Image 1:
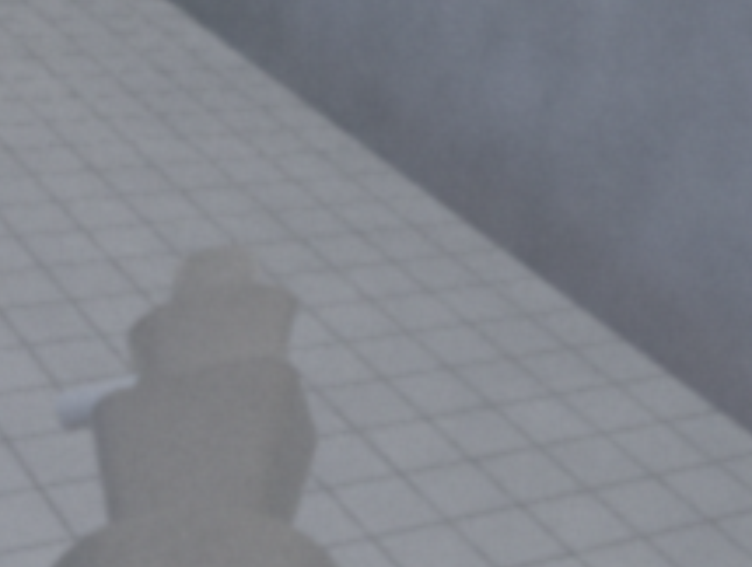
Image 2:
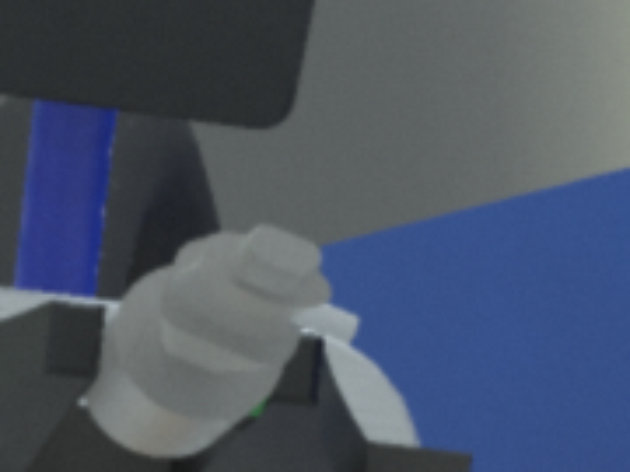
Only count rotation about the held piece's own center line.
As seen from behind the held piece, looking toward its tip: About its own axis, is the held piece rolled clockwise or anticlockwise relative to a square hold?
anticlockwise
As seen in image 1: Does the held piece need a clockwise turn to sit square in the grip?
yes
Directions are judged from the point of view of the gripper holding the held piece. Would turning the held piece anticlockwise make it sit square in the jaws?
no
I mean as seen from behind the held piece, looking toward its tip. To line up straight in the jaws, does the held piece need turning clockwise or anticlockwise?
clockwise
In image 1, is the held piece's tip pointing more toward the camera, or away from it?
away
